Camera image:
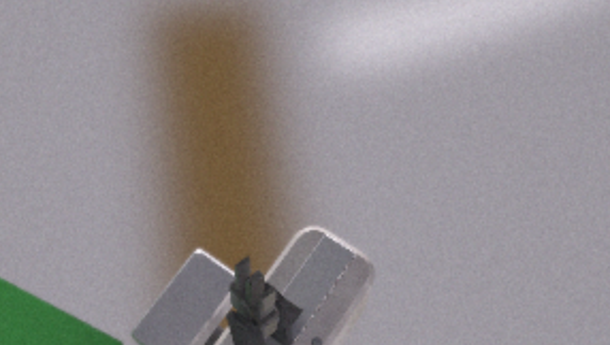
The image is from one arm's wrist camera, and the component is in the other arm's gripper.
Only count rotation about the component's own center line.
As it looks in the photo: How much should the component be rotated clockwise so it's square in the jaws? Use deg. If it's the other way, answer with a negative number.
-15.5
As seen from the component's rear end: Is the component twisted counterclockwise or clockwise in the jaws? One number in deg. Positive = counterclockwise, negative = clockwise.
15.5
